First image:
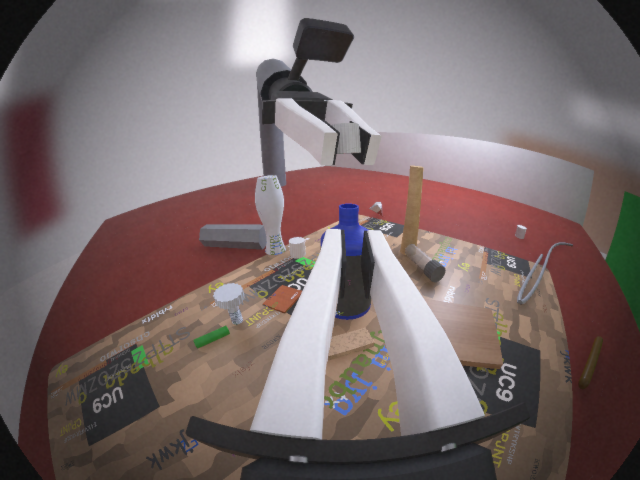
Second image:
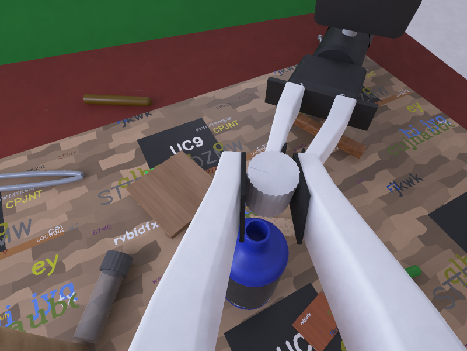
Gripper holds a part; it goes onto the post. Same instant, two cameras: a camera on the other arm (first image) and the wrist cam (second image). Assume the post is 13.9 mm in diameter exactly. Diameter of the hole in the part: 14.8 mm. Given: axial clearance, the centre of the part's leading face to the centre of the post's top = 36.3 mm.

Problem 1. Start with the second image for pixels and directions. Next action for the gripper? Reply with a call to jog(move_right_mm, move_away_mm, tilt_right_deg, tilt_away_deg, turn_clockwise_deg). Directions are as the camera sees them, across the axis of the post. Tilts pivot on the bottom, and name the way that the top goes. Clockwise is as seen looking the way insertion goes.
jog(-1.1, 1.2, -3, 5, 0)
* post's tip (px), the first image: [348, 206]
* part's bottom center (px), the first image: [346, 153]
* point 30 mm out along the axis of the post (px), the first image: [348, 162]
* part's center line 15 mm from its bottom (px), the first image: [344, 131]
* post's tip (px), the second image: [257, 230]
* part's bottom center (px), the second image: [266, 196]
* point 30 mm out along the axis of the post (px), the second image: [262, 200]
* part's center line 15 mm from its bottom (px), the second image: [272, 178]
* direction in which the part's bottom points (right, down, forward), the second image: [-0.05, 0.51, 0.86]
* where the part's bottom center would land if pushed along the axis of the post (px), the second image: [258, 233]
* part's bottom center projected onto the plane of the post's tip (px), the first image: [346, 205]

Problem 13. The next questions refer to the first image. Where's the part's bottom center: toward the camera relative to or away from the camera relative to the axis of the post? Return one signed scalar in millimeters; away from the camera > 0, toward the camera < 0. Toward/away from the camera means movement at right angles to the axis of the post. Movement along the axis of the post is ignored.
1
